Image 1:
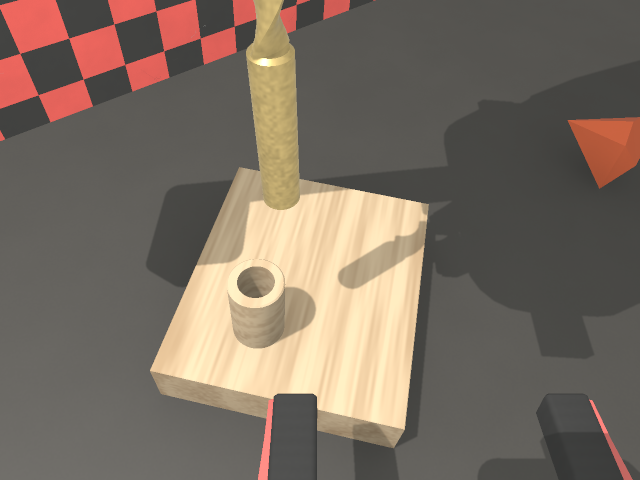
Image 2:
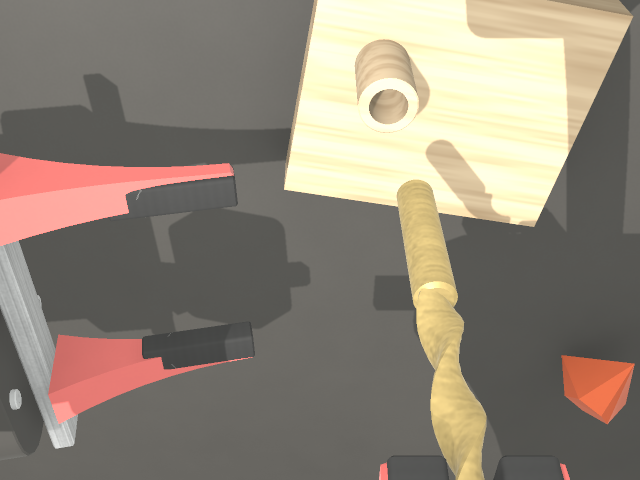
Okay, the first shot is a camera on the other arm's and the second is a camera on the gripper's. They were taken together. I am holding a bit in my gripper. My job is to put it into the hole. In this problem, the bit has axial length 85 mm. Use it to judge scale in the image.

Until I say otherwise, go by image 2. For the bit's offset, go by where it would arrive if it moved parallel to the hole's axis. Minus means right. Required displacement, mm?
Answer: 2.8 mm
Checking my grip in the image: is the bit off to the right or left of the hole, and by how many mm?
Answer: Right, 2.8 mm
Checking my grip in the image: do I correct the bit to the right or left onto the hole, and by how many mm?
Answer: Left, 2.8 mm
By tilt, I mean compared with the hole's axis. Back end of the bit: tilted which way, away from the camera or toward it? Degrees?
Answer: Toward the camera, 3°
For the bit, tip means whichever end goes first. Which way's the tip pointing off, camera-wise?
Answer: Away from the camera.
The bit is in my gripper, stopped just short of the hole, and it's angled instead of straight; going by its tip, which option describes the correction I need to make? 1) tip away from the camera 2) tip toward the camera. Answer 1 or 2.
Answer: 2
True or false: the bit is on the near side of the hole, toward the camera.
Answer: False
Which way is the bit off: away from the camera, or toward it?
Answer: away
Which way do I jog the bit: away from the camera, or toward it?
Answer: toward
